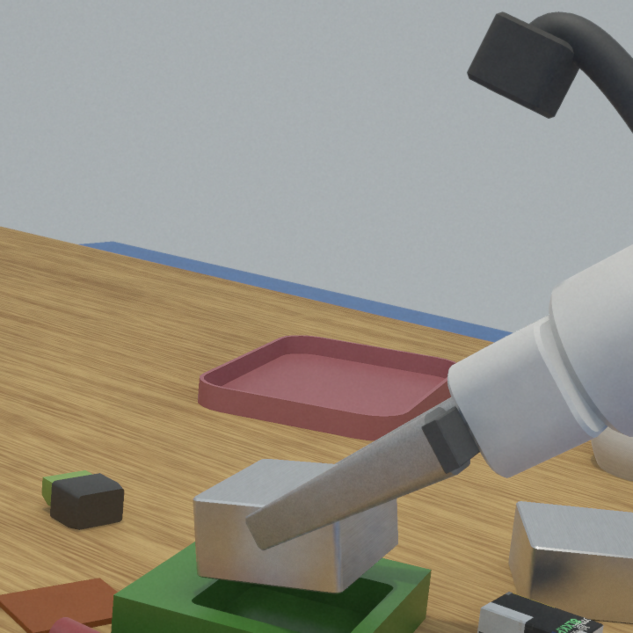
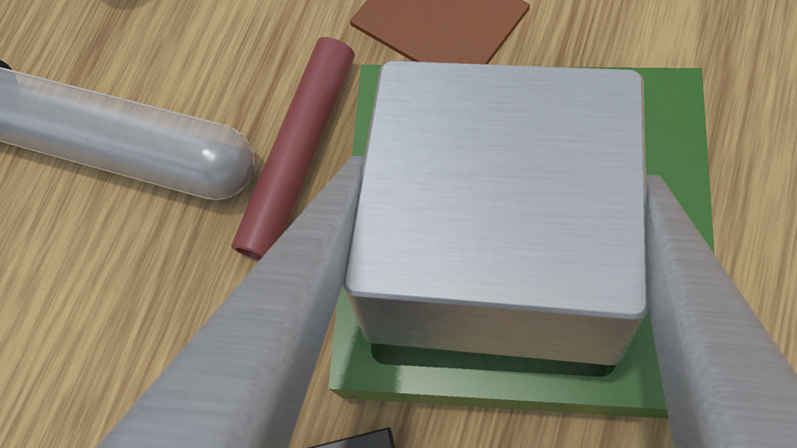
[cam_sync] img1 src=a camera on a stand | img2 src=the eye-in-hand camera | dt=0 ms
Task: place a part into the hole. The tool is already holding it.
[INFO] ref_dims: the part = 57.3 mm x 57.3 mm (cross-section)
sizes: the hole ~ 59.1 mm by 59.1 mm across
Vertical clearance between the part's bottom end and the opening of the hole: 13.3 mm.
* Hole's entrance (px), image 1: [295, 593]
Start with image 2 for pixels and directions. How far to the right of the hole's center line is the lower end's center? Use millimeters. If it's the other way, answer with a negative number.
0.5
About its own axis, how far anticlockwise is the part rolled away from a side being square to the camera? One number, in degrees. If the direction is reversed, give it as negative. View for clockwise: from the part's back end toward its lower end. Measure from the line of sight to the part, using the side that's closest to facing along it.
-2
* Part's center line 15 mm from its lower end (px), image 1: [298, 520]
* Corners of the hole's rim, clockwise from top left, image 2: [387, 145], [611, 150], [616, 377], [369, 363]
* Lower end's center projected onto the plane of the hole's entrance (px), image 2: [496, 255]
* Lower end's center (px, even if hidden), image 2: [497, 238]
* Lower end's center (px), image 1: [300, 560]
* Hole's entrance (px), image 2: [494, 253]
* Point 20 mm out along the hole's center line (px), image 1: [300, 543]
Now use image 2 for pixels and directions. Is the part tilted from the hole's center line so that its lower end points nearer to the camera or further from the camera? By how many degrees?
8° nearer
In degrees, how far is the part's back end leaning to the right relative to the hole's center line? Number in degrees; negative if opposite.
-1
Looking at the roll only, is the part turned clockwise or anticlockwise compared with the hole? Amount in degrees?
2° clockwise
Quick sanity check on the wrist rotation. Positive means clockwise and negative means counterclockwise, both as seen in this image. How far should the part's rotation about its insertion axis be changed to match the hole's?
-2°
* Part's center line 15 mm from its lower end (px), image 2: [499, 208]
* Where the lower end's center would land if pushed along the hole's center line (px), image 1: [296, 593]
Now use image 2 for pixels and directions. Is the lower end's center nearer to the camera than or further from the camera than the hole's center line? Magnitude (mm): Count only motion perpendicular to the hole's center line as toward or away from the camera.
0.4 mm nearer
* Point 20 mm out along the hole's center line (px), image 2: [496, 227]
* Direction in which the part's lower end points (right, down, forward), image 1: [0.04, 0.99, 0.16]
